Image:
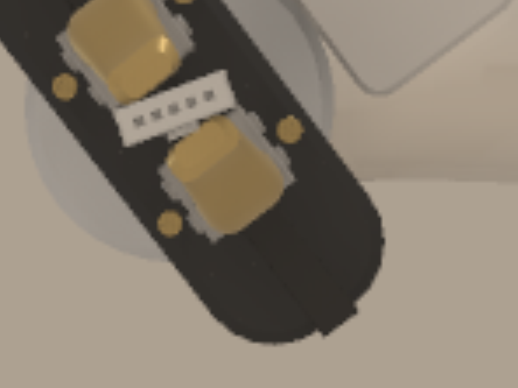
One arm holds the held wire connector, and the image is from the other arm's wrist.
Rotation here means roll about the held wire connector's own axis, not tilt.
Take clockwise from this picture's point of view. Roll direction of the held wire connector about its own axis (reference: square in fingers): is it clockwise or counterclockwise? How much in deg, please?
clockwise, 18°
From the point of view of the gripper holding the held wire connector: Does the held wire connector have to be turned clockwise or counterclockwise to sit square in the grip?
clockwise
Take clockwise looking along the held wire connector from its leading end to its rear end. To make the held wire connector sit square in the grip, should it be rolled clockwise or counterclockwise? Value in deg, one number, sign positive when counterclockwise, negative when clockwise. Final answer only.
18
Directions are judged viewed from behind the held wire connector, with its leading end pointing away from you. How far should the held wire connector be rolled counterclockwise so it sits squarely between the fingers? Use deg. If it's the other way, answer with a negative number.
-18
